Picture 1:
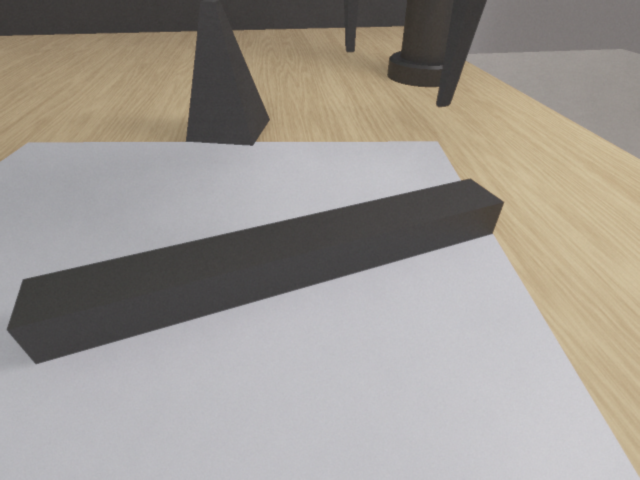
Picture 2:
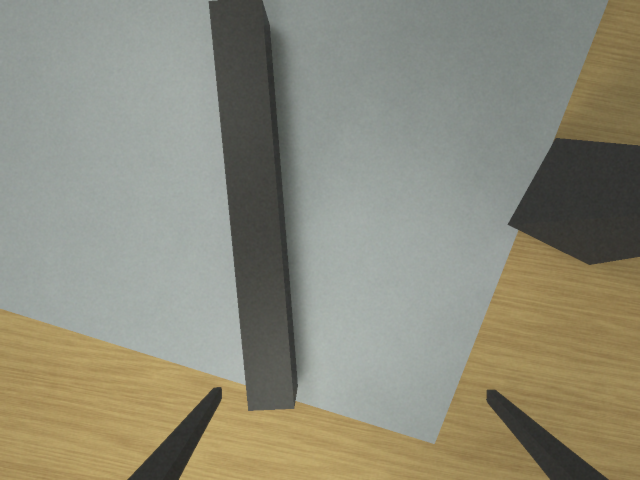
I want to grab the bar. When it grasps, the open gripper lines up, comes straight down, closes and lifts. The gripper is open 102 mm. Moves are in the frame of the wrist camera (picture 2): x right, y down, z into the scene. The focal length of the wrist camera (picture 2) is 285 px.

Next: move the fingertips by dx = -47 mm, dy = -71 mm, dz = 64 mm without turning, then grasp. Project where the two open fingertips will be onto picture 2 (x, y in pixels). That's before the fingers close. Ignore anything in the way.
[181, 220] and [347, 219]

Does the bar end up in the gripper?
Yes.
